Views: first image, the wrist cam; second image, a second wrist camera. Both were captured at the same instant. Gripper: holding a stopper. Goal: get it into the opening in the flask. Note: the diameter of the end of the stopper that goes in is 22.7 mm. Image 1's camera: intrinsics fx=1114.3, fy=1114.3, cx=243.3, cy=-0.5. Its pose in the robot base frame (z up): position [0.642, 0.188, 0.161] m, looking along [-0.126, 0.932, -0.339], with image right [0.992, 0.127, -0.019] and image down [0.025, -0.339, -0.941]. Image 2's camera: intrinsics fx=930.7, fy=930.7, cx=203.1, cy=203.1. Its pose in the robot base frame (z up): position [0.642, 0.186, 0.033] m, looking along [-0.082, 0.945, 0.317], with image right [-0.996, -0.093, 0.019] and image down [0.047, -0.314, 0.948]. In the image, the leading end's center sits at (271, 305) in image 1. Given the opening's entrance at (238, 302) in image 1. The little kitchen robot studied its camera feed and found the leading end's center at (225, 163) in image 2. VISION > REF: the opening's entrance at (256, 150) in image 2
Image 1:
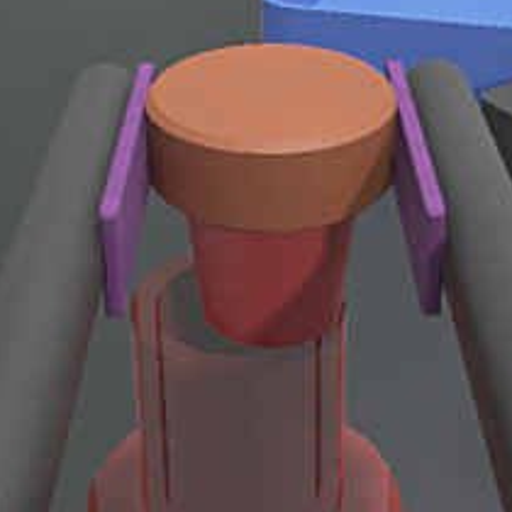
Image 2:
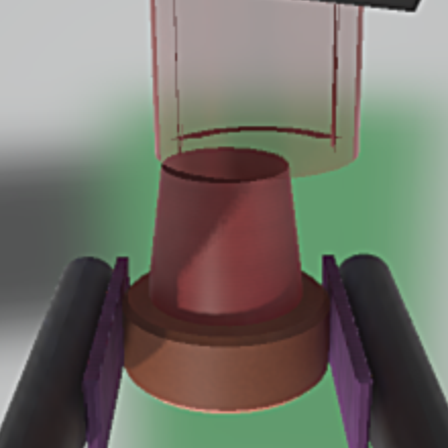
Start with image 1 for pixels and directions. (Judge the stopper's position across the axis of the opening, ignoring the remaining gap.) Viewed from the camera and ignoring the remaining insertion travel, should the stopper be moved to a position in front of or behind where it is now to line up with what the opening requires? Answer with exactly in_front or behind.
behind
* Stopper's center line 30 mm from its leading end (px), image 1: (270, 104)
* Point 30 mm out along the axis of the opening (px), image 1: (233, 105)
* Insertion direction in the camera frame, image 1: [0.02, 0.94, 0.34]
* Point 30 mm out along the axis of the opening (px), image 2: (256, 335)
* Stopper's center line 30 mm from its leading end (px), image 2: (226, 349)
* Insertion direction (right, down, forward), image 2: [-0.02, -0.95, -0.32]
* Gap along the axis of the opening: 1 mm
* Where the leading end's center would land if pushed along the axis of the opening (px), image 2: (225, 155)
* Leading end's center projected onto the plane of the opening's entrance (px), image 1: (271, 313)
